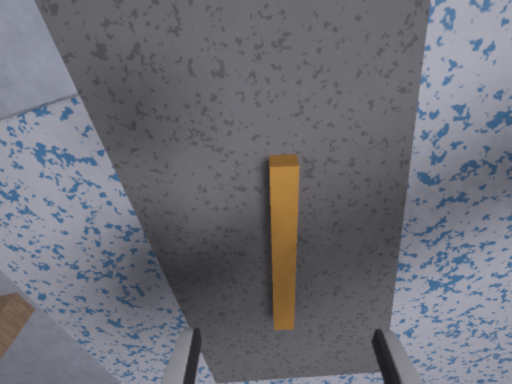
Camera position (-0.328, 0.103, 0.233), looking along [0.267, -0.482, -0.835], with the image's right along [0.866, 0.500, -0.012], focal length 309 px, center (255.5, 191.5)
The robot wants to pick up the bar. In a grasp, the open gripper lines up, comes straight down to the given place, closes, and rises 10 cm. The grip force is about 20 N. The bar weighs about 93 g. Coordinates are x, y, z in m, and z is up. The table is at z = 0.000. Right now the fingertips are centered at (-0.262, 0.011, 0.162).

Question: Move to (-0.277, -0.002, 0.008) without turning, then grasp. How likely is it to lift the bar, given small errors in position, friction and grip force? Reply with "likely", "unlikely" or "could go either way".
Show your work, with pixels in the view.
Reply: Open fingertips: (208, 159) and (291, 159)
Their height above the table: 0.008 m
Way in: a finger hits the bar at (293, 166).
Answer: unlikely
